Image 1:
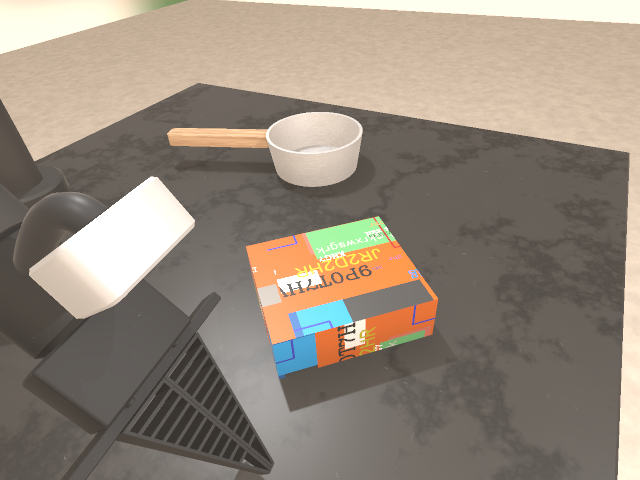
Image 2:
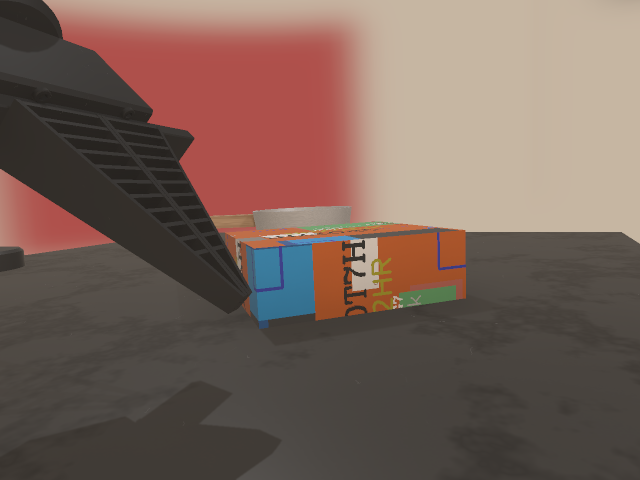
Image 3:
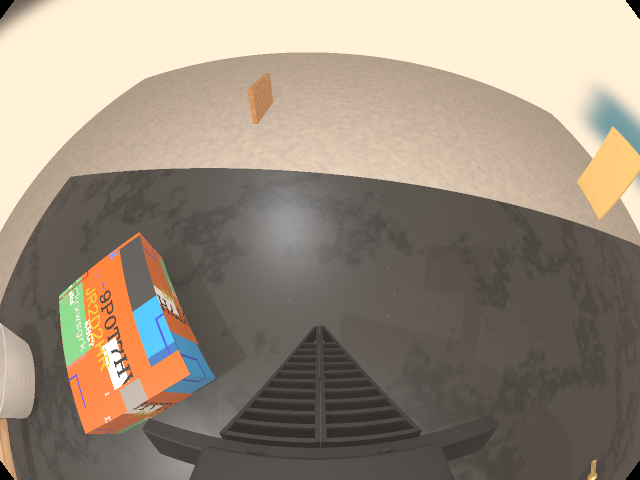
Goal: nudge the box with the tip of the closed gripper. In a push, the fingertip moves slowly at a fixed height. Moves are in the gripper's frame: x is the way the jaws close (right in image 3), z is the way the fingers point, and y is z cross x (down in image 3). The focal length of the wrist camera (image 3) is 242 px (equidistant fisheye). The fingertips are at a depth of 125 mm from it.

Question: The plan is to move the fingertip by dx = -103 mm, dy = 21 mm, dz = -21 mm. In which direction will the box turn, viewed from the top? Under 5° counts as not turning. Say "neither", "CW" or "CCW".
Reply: CW
